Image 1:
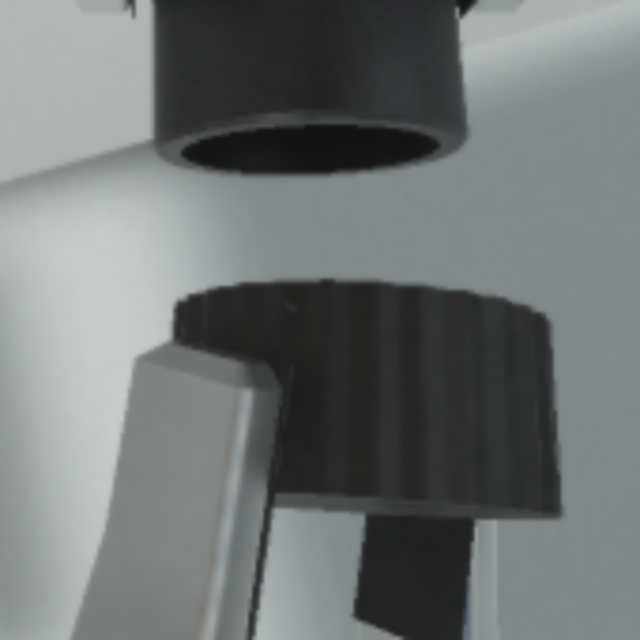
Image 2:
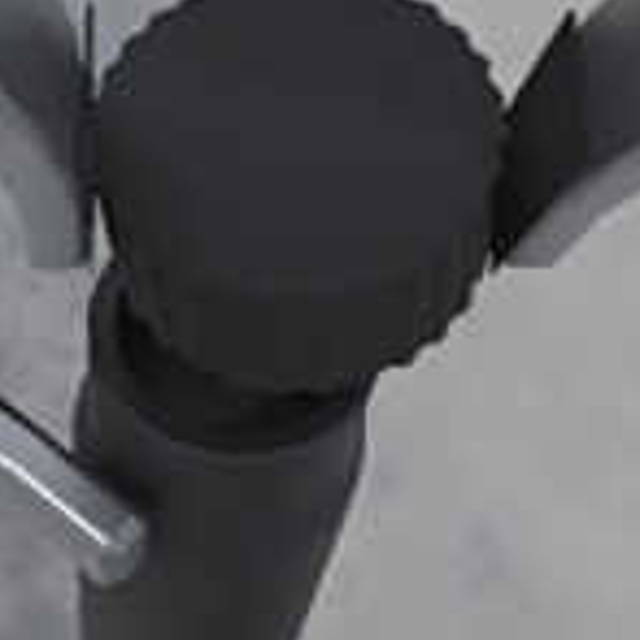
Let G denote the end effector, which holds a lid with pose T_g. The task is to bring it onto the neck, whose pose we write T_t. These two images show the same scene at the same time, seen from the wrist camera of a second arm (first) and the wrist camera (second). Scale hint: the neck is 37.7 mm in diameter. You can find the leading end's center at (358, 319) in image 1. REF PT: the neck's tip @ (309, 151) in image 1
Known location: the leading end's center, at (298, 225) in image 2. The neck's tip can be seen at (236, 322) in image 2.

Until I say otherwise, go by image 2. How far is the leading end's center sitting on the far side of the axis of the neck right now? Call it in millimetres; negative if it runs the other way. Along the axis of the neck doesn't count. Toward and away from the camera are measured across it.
+3.3
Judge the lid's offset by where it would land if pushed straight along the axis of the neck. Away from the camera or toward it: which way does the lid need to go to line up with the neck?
toward
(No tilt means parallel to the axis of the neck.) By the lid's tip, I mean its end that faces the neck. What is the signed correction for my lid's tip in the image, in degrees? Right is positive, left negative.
-8°
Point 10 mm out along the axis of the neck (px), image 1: (313, 236)
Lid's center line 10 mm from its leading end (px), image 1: (357, 409)
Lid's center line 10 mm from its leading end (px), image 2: (296, 175)
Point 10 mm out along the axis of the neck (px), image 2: (243, 281)
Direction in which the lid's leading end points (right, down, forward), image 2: [0.08, 0.57, 0.82]
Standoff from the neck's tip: 19.2 mm
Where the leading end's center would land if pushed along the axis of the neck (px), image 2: (281, 307)
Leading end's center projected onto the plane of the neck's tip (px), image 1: (349, 156)
